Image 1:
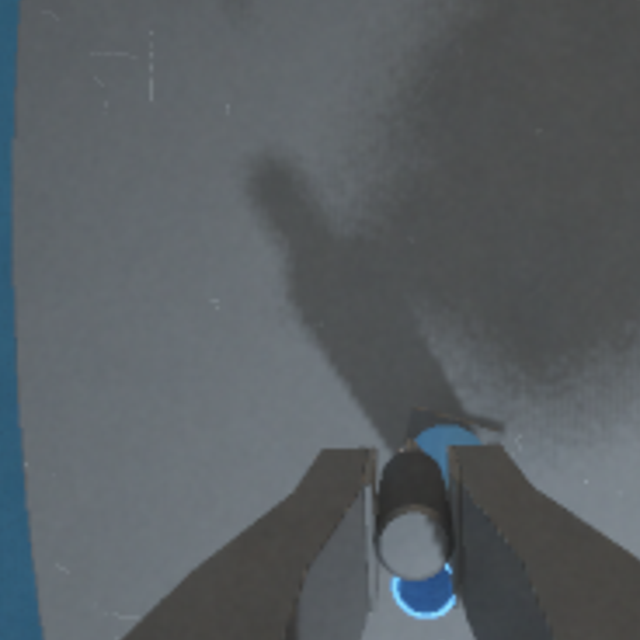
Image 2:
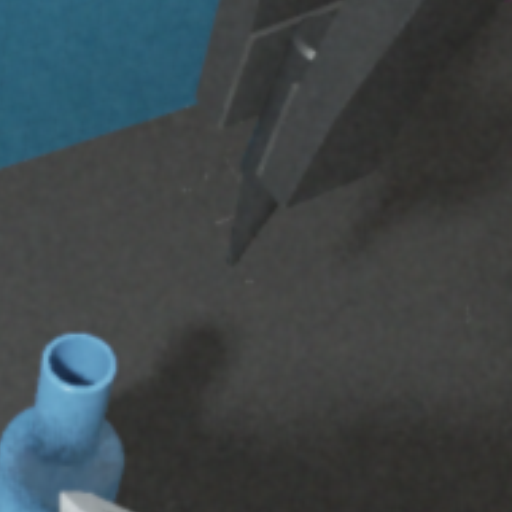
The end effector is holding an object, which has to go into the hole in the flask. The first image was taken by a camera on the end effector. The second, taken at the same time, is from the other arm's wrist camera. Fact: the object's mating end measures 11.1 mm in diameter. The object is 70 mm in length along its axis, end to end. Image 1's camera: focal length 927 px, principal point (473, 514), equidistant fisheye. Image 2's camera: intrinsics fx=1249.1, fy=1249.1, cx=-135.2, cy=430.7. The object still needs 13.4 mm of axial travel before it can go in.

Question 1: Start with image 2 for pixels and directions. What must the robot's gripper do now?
Tilt the object's back end 2.7° left and 4.1° away from the camera, pivoting on its tip. Move the object 27.5 mm left and 28.3 mm toward the camera. Then push it straight in.
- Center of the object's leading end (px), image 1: (411, 443)
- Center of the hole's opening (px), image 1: (425, 587)
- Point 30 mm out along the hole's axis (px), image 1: (416, 635)
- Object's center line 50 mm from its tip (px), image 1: (412, 507)
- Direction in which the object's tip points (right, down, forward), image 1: [-0.07, -0.29, 0.95]
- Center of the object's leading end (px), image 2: (231, 262)
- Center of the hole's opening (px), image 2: (79, 361)
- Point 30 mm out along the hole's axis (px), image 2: (96, 278)
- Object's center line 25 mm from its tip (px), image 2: (260, 193)
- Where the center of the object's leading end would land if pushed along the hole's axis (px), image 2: (218, 299)
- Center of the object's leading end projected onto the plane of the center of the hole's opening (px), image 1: (415, 432)
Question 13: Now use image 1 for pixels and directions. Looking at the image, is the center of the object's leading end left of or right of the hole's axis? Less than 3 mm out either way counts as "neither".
Left
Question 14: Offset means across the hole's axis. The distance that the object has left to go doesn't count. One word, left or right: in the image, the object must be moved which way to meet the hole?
right
